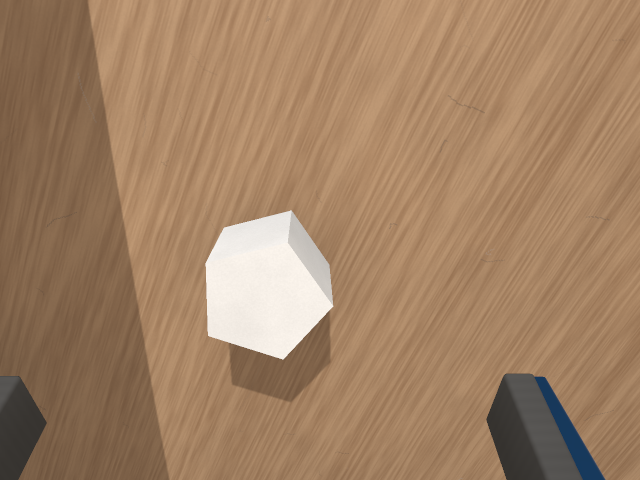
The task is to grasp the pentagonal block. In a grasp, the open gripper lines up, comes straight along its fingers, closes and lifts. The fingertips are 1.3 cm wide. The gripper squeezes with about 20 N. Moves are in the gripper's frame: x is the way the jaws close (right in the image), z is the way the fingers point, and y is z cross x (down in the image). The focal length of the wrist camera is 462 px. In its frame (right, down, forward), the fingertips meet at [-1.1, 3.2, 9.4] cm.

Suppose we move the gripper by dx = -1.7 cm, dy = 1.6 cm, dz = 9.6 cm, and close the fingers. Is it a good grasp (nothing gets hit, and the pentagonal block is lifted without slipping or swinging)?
No

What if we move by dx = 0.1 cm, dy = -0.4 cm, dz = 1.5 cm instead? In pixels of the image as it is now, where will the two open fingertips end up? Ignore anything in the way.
[65, 329] and [478, 328]

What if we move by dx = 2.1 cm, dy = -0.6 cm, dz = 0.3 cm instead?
[138, 369] and [595, 367]

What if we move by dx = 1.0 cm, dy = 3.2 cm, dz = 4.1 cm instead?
[166, 347] and [460, 346]

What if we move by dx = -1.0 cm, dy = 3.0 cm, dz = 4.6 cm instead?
[104, 330] and [394, 329]

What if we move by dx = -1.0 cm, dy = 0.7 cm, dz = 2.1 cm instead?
[45, 342] and [421, 341]

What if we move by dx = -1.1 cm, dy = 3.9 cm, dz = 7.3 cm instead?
[134, 292] and [379, 292]

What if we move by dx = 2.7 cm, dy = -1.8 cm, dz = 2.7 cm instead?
[183, 245] and [588, 246]
